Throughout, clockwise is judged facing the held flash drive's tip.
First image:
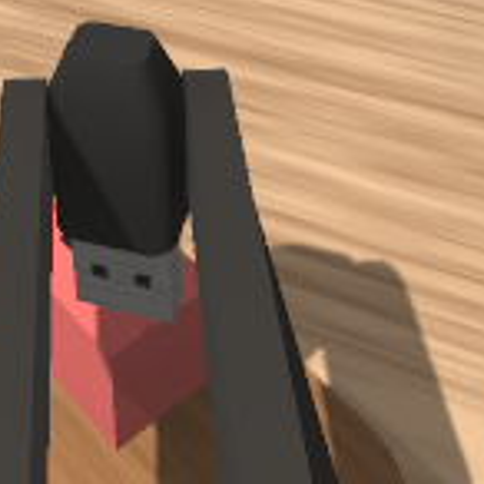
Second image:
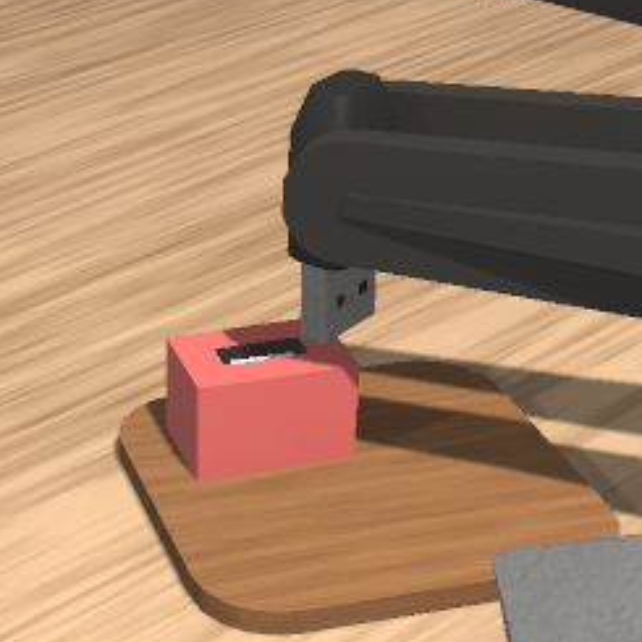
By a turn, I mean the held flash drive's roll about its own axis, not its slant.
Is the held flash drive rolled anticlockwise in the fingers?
yes

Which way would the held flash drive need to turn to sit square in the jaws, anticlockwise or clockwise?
clockwise
